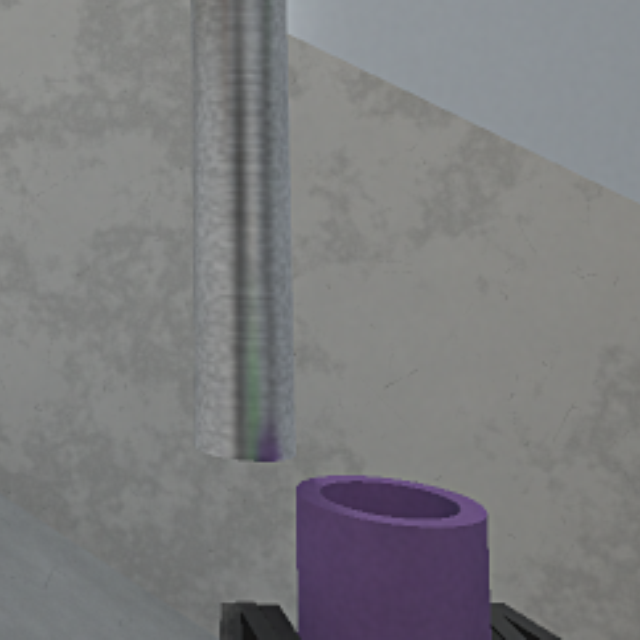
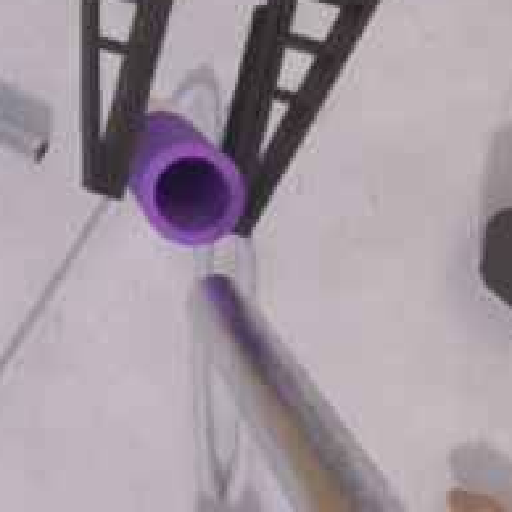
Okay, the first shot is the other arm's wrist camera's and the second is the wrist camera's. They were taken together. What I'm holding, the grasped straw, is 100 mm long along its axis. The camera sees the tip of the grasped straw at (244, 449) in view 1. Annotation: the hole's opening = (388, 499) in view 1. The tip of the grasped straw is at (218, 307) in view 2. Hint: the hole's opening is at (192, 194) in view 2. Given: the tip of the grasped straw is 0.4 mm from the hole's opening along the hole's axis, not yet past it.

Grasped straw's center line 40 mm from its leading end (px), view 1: (239, 91)
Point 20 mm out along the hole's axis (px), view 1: (384, 290)
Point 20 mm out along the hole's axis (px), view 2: (218, 227)
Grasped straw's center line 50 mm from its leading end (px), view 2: (308, 447)
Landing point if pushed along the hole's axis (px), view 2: (217, 306)
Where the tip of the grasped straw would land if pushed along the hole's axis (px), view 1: (245, 453)

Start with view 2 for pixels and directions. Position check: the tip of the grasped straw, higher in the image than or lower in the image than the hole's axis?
Lower

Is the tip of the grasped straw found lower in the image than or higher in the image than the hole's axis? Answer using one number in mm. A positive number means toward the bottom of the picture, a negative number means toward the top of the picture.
18.6

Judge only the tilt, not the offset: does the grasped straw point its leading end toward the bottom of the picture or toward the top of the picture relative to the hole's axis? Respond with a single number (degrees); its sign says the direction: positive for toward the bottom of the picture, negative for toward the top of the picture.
0

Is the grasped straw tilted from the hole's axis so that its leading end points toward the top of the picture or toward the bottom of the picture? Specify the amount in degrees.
0 degrees

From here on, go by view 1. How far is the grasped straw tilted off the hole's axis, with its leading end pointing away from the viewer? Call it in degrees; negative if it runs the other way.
0
